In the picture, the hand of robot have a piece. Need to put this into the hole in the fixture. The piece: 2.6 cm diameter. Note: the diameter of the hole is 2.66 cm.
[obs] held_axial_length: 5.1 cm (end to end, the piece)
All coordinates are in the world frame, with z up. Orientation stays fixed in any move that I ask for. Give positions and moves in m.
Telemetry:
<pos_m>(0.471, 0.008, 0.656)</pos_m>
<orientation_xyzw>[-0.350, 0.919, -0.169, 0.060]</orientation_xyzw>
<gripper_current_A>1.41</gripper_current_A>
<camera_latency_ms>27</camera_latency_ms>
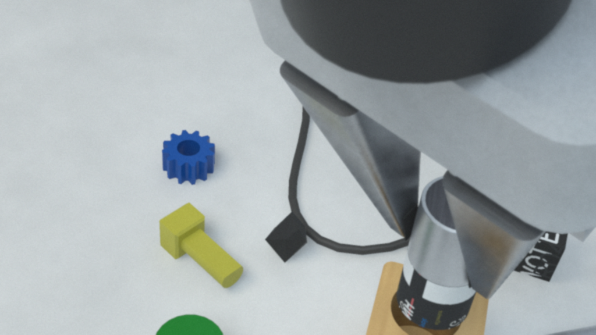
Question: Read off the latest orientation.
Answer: [-0.350, 0.919, -0.169, 0.060]
